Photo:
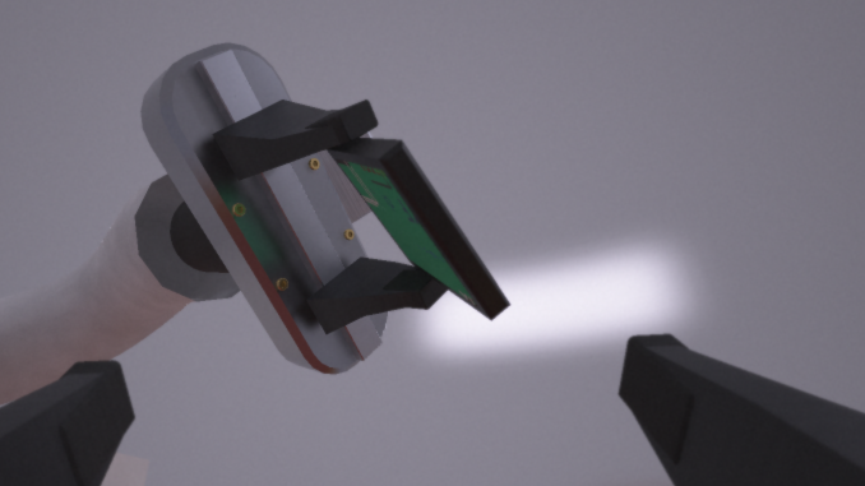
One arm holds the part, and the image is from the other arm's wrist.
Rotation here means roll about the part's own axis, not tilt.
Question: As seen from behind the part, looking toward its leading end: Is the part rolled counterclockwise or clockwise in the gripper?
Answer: clockwise
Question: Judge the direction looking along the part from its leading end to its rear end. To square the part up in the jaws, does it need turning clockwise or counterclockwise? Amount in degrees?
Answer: clockwise, 11°
